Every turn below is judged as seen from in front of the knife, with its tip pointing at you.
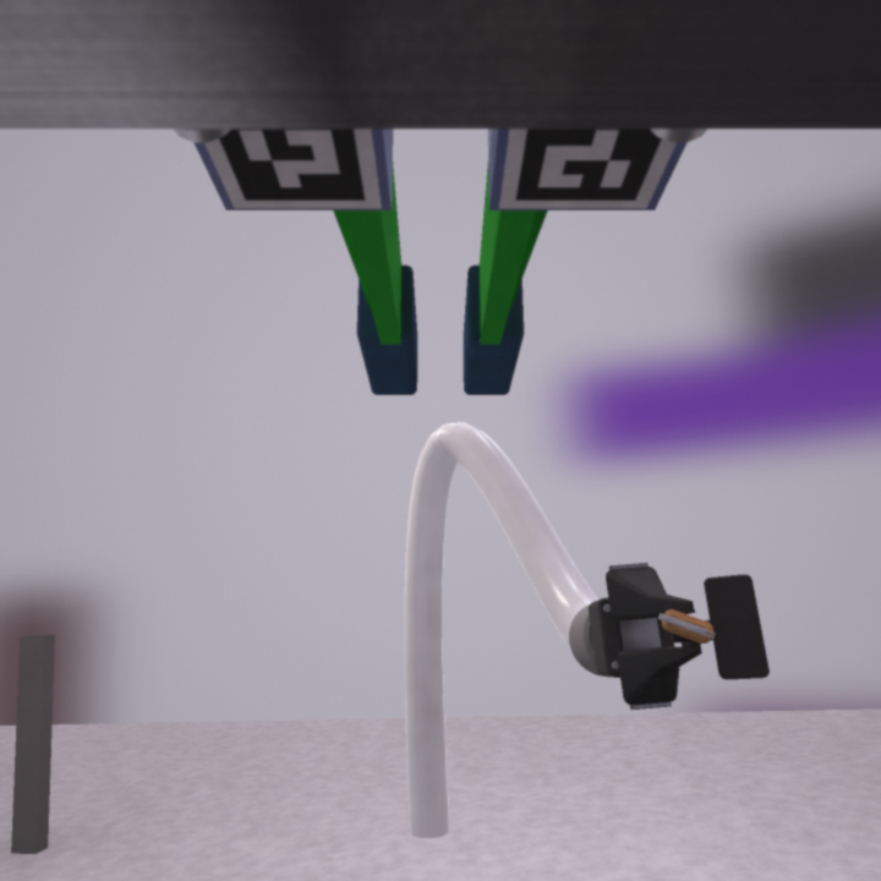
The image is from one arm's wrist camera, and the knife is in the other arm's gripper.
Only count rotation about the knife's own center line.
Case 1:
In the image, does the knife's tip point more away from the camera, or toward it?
toward
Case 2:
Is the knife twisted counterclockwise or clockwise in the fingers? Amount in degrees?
26 degrees clockwise
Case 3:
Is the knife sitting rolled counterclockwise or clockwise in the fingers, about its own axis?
clockwise
